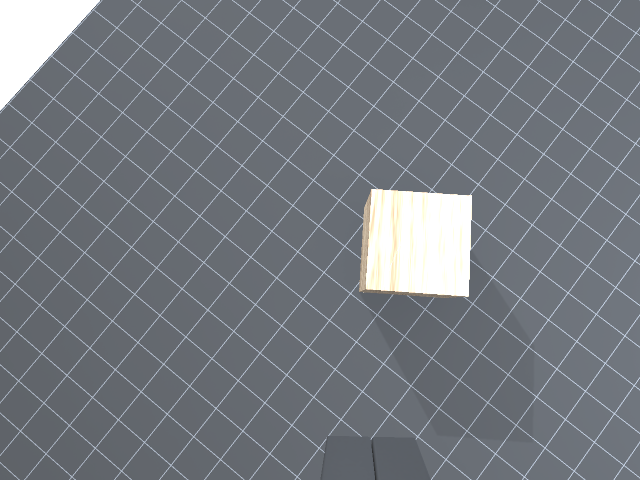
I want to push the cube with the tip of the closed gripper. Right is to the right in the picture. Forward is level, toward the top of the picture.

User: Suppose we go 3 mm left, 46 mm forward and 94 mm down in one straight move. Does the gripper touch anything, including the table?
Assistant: No.
